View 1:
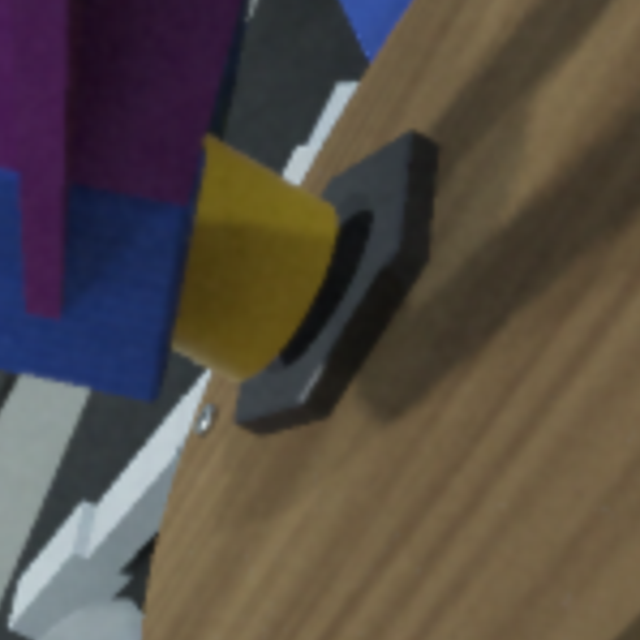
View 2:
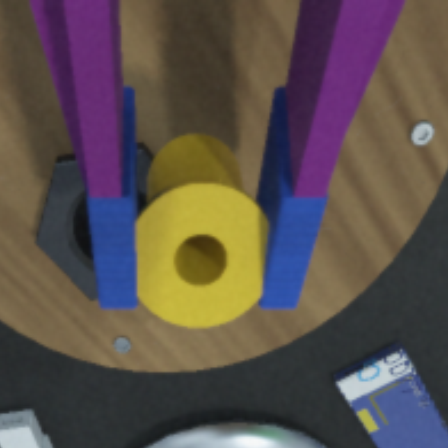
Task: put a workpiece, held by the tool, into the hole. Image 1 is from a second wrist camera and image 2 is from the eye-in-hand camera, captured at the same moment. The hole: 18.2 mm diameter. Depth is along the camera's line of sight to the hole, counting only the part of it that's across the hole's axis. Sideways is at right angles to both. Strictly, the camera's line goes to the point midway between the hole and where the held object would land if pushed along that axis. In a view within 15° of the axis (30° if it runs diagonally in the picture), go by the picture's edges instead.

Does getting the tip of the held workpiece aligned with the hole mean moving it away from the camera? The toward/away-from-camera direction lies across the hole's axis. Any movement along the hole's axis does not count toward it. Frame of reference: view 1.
Yes

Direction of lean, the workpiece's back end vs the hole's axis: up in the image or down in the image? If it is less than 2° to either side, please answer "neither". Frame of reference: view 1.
neither

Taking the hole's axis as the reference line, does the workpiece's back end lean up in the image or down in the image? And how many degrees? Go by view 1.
Up, 1°

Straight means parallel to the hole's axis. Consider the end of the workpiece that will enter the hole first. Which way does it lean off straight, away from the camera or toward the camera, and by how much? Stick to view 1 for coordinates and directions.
Away from the camera, 3°

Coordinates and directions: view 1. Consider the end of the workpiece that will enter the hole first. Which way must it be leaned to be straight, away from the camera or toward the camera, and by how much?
Toward the camera, 3°
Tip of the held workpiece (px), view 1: [277, 293]
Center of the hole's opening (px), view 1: [315, 283]
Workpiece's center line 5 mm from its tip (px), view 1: [234, 269]
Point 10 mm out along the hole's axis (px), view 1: [238, 242]
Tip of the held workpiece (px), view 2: [194, 185]
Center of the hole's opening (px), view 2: [114, 232]
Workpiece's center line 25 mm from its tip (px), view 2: [199, 247]
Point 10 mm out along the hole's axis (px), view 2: [111, 256]
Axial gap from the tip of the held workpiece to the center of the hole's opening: 10.1 mm
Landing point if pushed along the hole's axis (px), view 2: [194, 161]
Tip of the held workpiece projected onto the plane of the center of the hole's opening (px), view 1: [365, 339]
